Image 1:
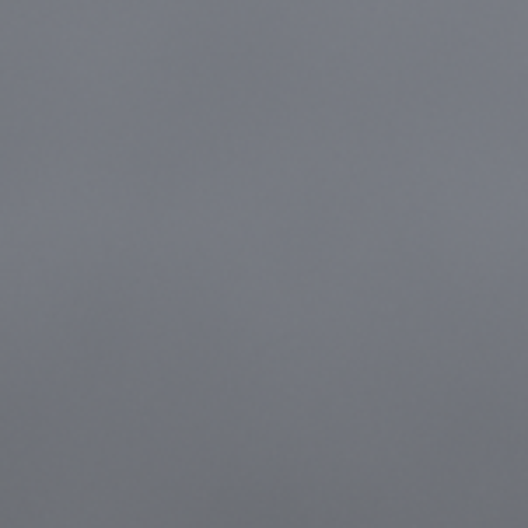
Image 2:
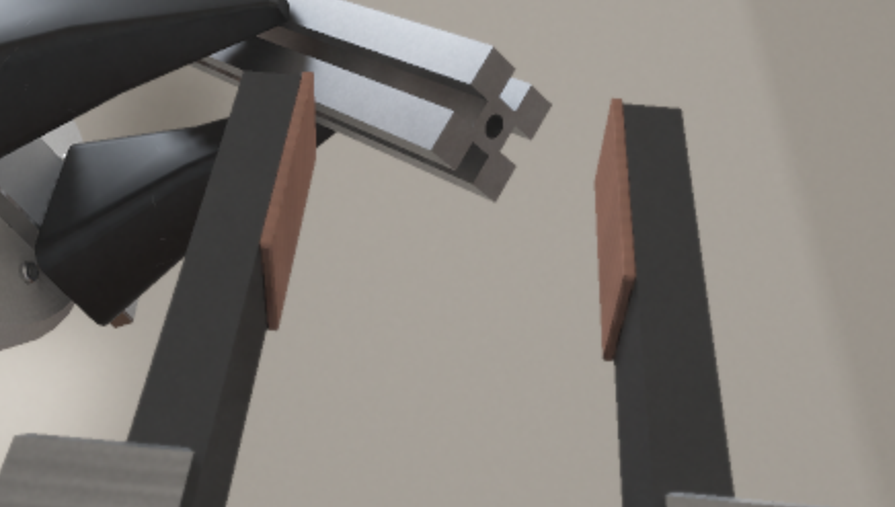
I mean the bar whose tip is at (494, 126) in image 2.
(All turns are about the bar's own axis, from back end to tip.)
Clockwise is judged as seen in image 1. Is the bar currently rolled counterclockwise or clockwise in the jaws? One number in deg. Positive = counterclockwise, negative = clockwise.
-15
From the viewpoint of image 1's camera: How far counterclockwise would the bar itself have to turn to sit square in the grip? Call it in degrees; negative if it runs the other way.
15
